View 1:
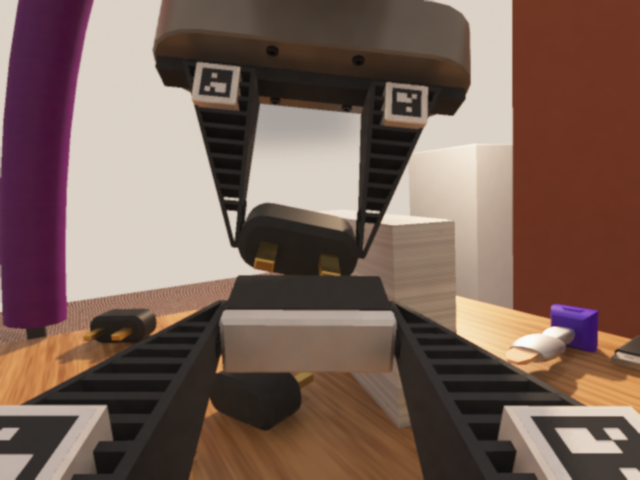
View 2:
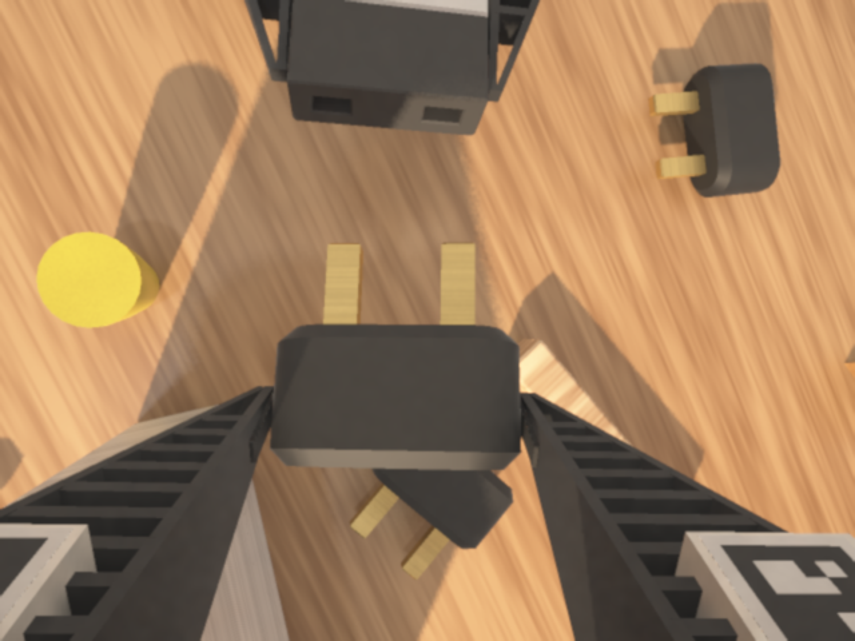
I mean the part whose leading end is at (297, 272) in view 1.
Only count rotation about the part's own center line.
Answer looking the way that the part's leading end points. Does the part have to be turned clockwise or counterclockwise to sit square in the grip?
Clockwise
